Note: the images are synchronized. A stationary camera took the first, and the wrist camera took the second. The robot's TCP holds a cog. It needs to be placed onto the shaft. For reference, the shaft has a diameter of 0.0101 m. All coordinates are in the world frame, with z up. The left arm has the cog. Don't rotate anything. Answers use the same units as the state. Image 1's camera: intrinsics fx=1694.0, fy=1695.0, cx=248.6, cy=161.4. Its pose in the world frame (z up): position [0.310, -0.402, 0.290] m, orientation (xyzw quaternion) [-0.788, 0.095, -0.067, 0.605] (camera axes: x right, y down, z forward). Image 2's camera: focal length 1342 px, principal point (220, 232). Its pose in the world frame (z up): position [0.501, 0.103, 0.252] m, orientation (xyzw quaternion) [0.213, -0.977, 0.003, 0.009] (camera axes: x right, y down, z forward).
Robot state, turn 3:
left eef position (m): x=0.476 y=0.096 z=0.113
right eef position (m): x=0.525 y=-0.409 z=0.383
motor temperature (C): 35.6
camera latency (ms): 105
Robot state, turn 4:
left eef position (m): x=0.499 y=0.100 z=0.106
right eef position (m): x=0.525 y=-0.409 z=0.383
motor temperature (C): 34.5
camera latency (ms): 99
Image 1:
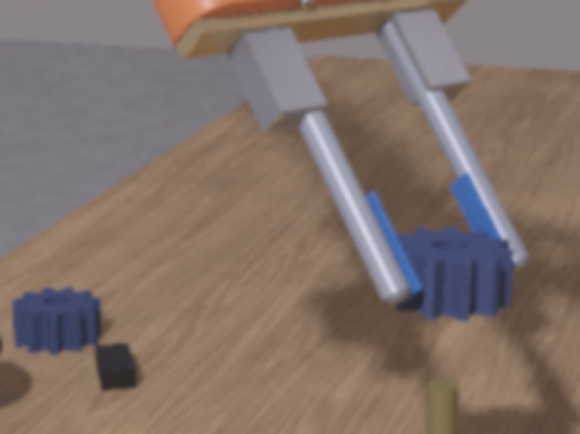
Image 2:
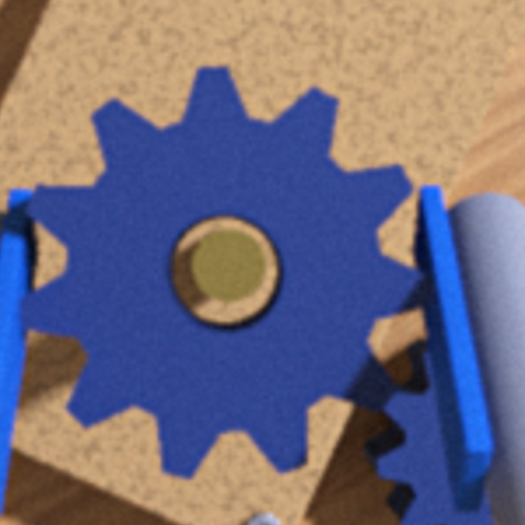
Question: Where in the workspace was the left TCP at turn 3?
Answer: x=0.476 y=0.096 z=0.113
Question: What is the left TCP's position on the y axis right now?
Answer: 0.100 m
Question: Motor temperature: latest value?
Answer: 34.5 C
